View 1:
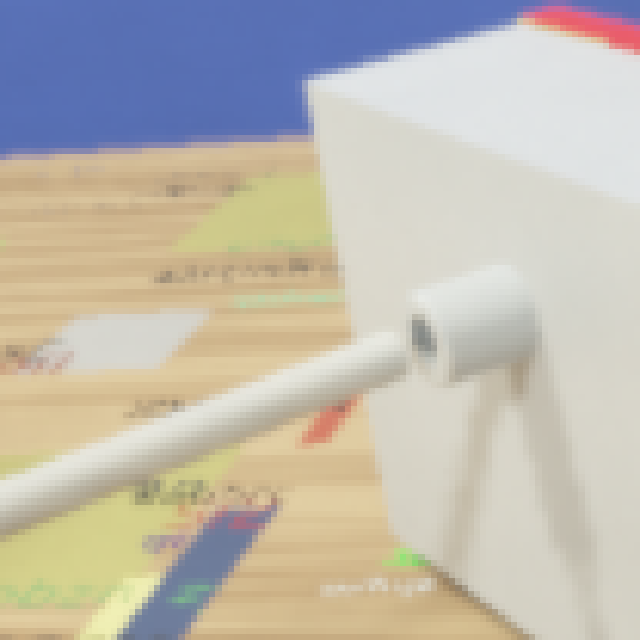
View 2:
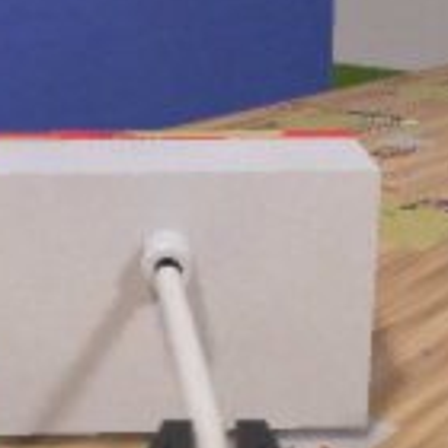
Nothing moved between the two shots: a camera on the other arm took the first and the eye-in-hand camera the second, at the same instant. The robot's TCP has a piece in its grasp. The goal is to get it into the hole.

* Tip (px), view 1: [395, 354]
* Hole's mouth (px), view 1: [424, 341]
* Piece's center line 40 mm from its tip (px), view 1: [94, 473]
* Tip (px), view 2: [167, 278]
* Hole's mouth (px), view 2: [167, 270]
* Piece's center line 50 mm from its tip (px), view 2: [193, 377]
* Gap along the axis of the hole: 4.1 mm
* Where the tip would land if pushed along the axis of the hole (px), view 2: [167, 272]
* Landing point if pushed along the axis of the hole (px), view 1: [424, 344]
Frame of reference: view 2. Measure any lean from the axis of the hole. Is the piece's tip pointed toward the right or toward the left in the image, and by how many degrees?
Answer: Toward the left, 5°
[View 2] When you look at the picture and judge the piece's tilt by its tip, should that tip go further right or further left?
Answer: The tip should go further right.
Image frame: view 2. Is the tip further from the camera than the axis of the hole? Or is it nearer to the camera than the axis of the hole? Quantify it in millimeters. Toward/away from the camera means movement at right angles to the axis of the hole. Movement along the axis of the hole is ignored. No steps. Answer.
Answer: Further, 0.4 mm
